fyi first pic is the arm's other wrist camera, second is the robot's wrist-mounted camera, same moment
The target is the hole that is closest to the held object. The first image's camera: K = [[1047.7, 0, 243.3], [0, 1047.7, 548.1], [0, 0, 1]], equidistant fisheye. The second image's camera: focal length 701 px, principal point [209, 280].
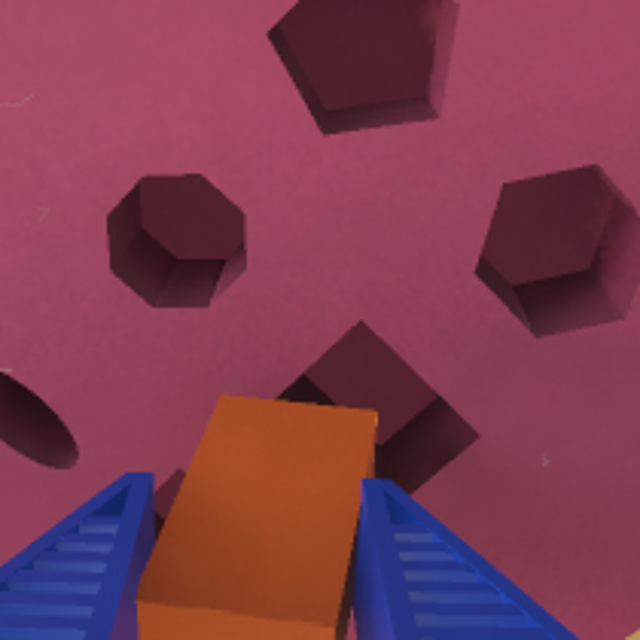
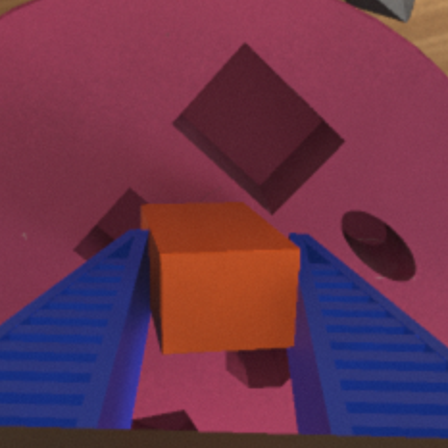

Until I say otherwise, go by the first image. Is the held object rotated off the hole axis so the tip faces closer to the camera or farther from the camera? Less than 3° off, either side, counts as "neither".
closer
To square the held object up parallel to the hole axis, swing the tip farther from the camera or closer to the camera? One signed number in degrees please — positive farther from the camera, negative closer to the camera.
+6.9
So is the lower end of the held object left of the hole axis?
yes
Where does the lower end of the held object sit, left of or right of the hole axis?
left
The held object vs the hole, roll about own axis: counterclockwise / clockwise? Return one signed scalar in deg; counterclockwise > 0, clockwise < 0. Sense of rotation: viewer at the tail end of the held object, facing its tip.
+42.0
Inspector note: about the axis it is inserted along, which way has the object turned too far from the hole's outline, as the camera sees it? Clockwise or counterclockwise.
counterclockwise
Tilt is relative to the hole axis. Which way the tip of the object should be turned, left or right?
It should be turned to the left.
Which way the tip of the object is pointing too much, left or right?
It points too much to the right.
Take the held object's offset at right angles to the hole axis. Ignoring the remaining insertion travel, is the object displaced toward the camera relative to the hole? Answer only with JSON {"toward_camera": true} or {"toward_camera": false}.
{"toward_camera": false}
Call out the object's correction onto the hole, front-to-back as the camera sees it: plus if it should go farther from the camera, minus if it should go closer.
-3.5 mm
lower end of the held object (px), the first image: [297, 451]
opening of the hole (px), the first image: [373, 422]
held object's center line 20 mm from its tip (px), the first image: [269, 547]
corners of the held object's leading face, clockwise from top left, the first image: [221, 393], [378, 410], [370, 506], [223, 489]
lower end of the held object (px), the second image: [192, 240]
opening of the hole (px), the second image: [144, 254]
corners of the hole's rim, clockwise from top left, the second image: [129, 187], [214, 259], [157, 317], [72, 250]
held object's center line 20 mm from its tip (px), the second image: [209, 267]
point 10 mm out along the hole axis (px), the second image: [142, 274]
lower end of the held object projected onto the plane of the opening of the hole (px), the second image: [192, 237]
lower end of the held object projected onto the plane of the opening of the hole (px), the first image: [298, 444]
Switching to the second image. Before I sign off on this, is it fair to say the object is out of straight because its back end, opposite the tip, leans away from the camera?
No
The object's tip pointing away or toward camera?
away
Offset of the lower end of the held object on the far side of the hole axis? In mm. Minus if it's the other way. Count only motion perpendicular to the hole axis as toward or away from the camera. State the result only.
-3.9
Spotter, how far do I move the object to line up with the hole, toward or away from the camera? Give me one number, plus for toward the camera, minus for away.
-3.9 mm
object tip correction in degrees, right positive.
6.1
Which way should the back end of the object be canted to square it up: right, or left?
It should be canted left.
